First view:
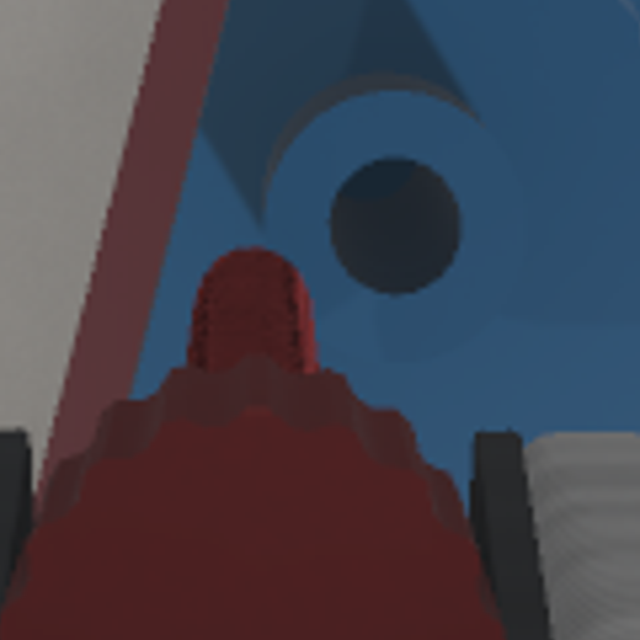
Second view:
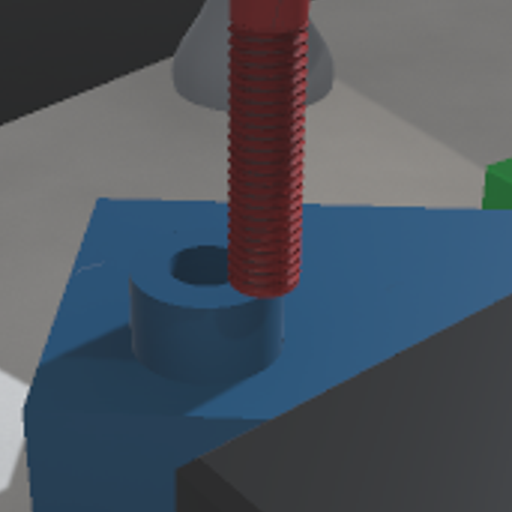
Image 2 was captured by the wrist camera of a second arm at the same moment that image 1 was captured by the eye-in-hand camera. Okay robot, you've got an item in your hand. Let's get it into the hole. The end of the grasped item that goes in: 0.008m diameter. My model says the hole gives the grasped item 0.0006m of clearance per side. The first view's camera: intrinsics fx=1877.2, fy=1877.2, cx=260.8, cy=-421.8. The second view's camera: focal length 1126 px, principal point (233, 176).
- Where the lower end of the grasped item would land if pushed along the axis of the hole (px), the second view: (263, 307)
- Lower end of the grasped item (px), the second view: (263, 280)
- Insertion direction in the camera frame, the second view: [0.00, 0.90, 0.44]
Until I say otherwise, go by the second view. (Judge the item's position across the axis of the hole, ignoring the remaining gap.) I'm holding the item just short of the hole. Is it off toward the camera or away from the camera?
It's off toward the camera.
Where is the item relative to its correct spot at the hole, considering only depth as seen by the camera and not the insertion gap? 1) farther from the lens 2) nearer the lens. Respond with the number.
2
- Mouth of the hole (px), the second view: (207, 265)
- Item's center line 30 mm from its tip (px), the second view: (268, 14)
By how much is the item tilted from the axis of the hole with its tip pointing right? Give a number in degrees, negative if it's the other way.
0.0
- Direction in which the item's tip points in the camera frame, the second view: [0.00, 0.90, 0.44]
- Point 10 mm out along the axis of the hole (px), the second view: (206, 188)
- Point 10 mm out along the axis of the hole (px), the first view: (407, 256)
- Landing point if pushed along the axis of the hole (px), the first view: (252, 293)
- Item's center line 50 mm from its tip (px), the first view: (250, 599)
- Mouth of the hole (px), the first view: (395, 225)
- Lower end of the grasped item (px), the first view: (252, 305)
